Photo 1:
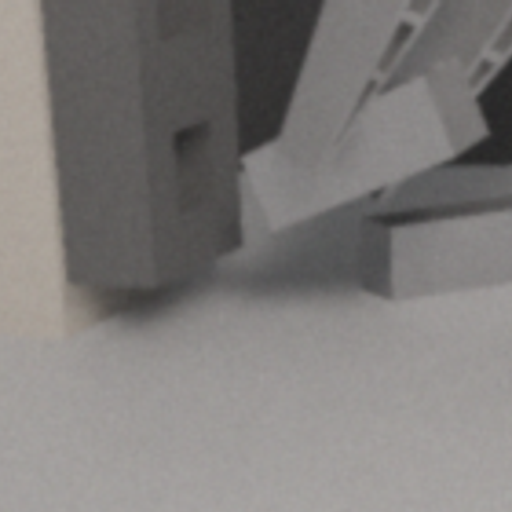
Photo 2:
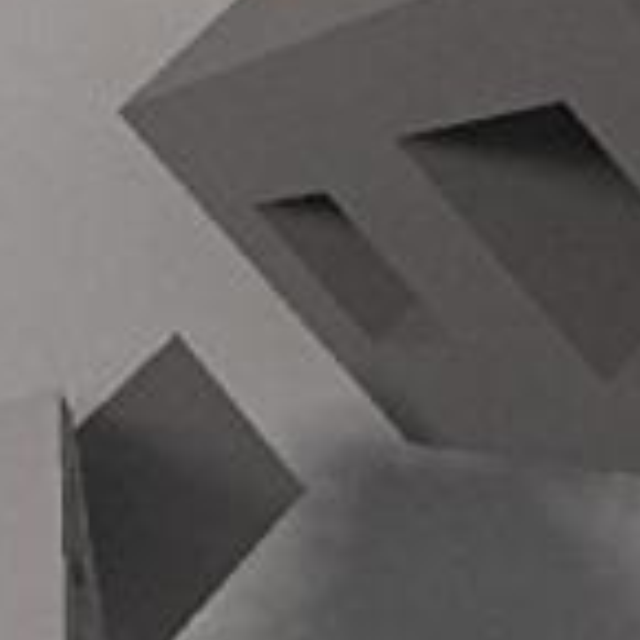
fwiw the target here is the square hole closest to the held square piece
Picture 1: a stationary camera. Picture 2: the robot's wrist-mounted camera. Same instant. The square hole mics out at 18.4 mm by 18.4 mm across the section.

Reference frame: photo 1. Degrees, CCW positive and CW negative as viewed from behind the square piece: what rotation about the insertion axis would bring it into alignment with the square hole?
-5.7°
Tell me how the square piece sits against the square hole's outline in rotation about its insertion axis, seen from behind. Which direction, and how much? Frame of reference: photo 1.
Counterclockwise, 5.7 degrees
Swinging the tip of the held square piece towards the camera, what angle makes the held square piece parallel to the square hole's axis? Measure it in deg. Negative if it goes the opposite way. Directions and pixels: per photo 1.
10.1
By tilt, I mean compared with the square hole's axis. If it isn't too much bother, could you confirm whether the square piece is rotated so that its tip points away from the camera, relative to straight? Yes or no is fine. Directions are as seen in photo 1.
Yes
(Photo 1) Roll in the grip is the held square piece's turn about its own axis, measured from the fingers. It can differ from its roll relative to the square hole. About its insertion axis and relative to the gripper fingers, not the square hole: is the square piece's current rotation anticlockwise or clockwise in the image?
anticlockwise
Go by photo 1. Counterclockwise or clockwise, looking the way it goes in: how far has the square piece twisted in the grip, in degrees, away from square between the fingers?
counterclockwise, 28.3 degrees
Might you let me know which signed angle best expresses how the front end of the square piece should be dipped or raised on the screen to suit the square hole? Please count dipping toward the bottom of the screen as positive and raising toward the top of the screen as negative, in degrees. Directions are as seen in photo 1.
-19.4°
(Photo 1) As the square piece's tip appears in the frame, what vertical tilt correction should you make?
Tip tilted up
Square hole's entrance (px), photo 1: (194, 167)
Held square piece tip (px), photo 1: (275, 184)
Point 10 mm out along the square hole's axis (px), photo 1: (232, 168)
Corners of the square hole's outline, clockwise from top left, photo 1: (173, 132), (209, 119), (214, 201), (178, 215)
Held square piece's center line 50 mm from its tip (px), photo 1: (456, 105)
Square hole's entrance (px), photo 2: (352, 272)
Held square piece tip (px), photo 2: (191, 438)
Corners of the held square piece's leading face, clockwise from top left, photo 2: (84, 390), (176, 331), (306, 489), (204, 536)
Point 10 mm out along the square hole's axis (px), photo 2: (278, 349)
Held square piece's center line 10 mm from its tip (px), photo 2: (122, 508)
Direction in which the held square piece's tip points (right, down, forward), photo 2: [0.59, -0.48, 0.65]
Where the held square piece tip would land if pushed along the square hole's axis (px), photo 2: (342, 280)
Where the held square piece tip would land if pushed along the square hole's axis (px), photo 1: (196, 182)
